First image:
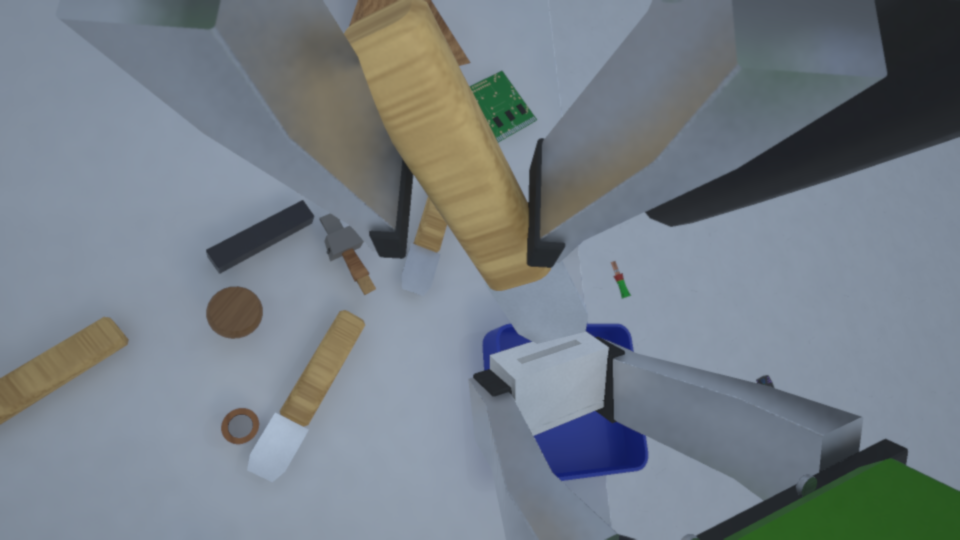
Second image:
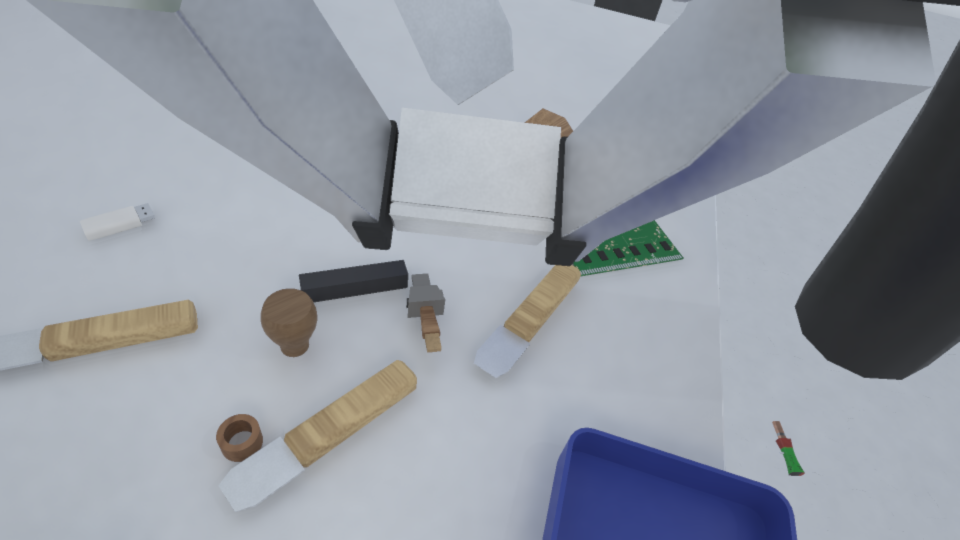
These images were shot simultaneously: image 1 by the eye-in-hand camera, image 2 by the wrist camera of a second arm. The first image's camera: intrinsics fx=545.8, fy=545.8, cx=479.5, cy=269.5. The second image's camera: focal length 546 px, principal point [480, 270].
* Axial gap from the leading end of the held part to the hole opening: 8.2 mm
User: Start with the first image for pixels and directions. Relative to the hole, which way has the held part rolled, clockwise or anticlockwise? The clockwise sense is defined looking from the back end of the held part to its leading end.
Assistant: Clockwise
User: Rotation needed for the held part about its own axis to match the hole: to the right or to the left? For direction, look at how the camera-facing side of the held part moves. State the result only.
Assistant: Right
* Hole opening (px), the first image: [549, 351]
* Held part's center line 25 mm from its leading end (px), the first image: [532, 289]
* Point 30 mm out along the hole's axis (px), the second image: [490, 12]
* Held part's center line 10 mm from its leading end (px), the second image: [466, 47]
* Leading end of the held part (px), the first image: [560, 336]
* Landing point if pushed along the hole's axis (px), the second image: [481, 121]
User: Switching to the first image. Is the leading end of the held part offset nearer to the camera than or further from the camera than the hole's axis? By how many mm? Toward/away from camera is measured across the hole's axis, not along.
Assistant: 4.2 mm nearer
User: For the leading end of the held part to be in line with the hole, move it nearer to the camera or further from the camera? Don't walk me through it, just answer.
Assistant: Further
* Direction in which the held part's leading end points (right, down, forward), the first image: [0.41, 0.62, 0.66]
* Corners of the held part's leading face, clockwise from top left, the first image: [536, 341], [584, 329], [585, 332], [537, 343]
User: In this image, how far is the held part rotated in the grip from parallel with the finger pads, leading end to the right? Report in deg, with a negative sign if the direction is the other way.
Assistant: 28
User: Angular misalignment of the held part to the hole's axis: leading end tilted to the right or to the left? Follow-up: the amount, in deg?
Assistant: 20° right
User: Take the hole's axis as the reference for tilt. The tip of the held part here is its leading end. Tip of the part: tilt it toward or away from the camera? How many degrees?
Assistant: Toward, 26°
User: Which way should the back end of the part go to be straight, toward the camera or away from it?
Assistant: Away from the camera, by 26°.
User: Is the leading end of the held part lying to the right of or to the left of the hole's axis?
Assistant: Right
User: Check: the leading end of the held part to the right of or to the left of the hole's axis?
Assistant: Right
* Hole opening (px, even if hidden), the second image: [479, 130]
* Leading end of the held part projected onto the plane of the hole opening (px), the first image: [559, 359]
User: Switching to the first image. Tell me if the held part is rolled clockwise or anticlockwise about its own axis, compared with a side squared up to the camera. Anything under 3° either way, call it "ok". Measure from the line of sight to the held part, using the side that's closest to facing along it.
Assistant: Clockwise
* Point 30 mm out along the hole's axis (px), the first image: [552, 267]
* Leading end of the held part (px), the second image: [484, 87]
